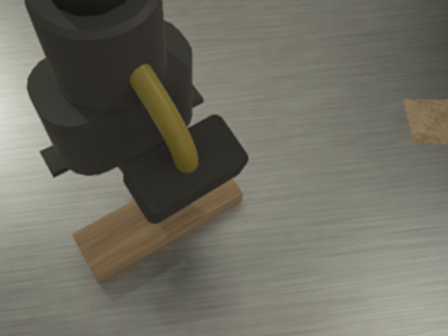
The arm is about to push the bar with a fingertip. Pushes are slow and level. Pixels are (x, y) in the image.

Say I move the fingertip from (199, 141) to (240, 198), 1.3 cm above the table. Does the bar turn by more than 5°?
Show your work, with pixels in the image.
In the image, it goes mostly down.
The center of mass is at (159, 217).
The push's line passes right of the center of mass.
Pushing down, right of the center of mass, turns it clockwise.
Answer: Yes
